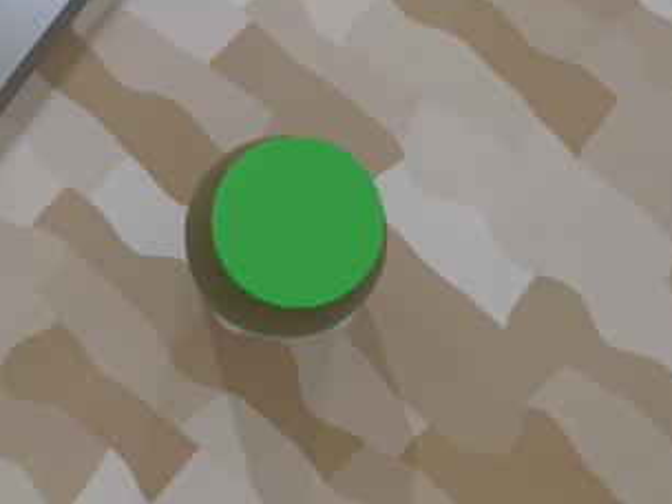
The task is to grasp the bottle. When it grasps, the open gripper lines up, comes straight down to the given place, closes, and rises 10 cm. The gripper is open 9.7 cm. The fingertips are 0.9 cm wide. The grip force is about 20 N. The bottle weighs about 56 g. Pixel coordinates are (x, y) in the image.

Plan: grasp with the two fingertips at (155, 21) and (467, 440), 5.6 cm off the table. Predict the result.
It's held firmly, and lifts cleanly.
